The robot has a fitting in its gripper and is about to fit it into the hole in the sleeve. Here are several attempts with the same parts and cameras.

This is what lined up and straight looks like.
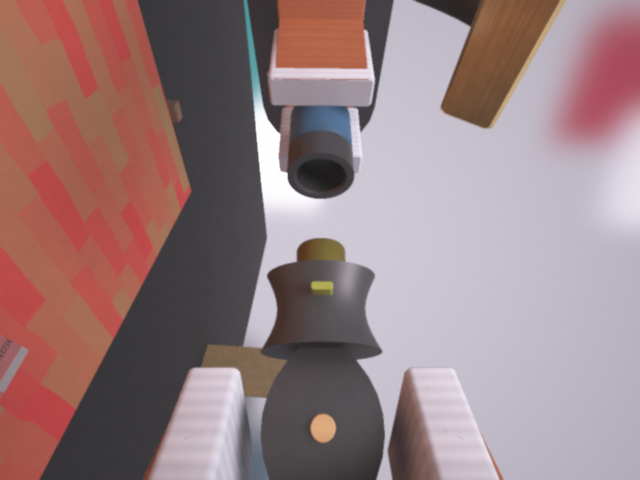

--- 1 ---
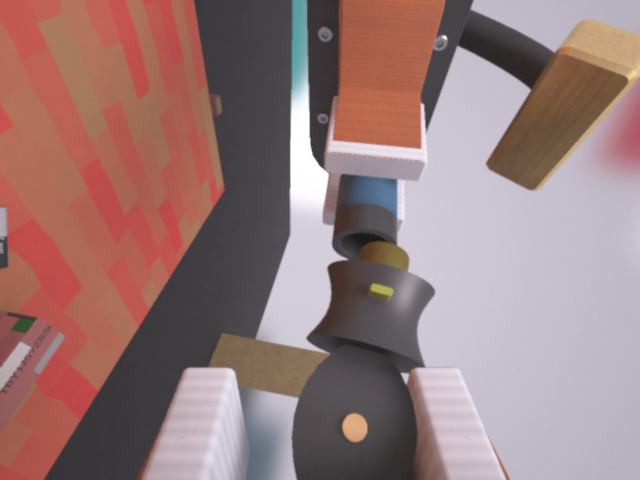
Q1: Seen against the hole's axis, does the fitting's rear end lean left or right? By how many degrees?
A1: 9° left
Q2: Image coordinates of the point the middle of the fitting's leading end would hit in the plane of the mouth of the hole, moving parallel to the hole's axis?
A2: [385, 222]
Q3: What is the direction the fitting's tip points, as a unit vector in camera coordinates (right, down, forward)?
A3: [0.27, -0.82, 0.51]

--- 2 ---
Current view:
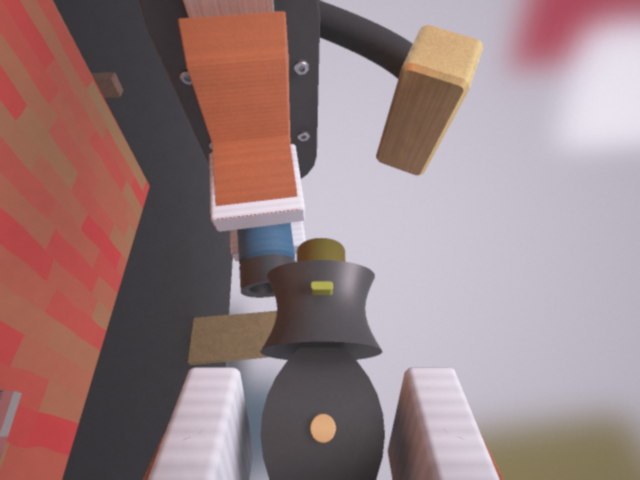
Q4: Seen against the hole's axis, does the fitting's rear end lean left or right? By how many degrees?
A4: 9° left
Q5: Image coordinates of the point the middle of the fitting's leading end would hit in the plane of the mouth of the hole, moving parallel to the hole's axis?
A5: [320, 245]
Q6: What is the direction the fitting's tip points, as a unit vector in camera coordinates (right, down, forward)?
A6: [0.00, -0.85, 0.53]

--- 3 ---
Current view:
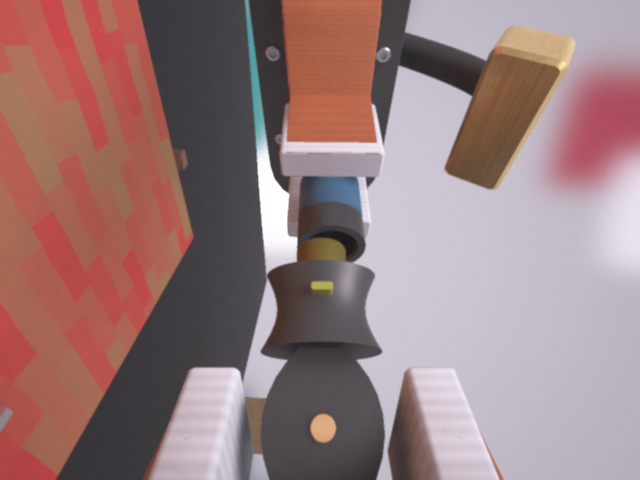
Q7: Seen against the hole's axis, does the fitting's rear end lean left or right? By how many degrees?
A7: 0°
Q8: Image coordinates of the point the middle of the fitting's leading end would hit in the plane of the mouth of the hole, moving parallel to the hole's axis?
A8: [320, 229]
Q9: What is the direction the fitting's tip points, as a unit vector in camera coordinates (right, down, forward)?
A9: [0.00, -0.85, 0.53]

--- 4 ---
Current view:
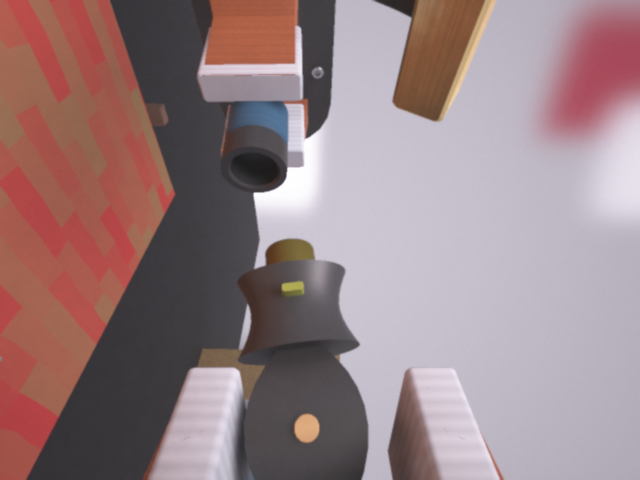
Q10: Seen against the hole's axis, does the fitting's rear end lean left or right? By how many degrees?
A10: 6° right
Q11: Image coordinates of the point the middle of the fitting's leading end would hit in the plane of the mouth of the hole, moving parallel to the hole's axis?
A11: [290, 169]
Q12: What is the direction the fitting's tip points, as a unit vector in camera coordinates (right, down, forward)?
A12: [-0.13, -0.85, 0.52]

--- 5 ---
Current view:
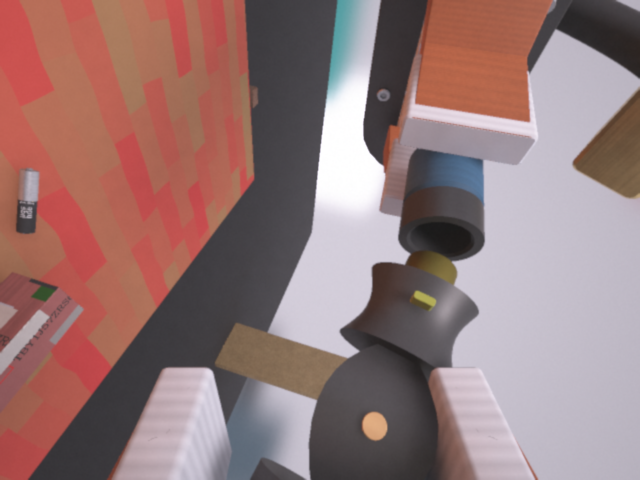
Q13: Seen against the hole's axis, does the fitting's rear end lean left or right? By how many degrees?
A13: 14° left
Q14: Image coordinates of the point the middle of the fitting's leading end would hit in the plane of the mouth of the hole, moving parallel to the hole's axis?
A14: [433, 250]
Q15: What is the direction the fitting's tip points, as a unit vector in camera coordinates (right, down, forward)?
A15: [0.47, -0.75, 0.46]

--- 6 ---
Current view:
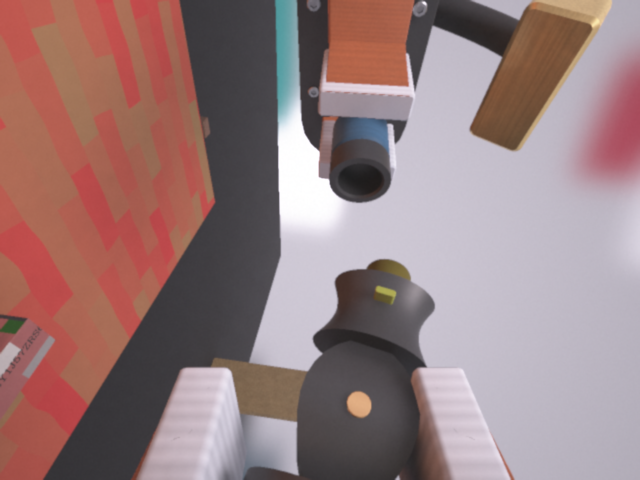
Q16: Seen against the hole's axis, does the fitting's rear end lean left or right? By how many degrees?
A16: 12° left
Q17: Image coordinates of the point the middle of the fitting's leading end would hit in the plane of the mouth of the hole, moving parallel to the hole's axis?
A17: [384, 192]
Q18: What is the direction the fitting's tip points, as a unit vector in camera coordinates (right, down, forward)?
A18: [0.32, -0.65, 0.69]

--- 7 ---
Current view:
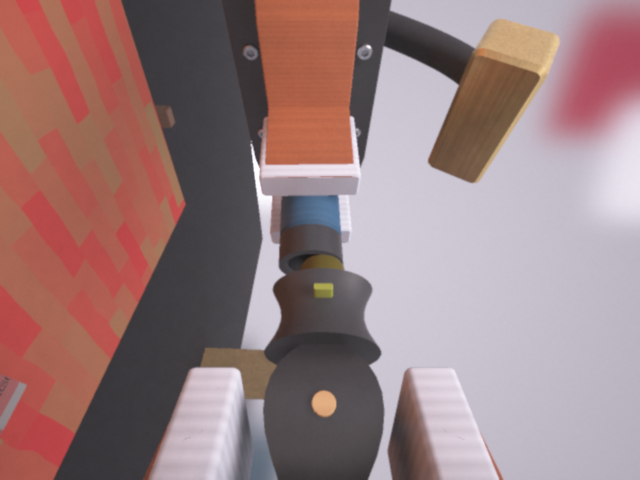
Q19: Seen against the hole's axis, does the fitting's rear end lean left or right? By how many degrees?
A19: 2° left
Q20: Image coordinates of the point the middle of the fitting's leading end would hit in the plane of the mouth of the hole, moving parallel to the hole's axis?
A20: [321, 254]
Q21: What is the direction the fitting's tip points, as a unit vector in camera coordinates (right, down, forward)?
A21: [0.00, -0.68, 0.73]
